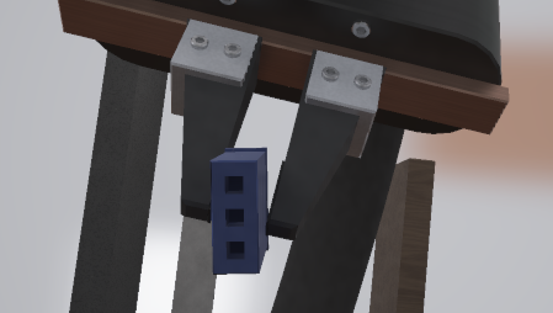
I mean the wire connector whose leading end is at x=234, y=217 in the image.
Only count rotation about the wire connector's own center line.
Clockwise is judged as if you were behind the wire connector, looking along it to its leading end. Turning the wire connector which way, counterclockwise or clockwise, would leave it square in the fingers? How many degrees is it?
counterclockwise, 14°
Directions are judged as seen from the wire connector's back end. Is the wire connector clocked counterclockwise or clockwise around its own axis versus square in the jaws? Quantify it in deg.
clockwise, 14°
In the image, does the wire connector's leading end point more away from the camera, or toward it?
toward
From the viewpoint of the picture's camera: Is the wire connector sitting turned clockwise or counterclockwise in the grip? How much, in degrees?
counterclockwise, 14°
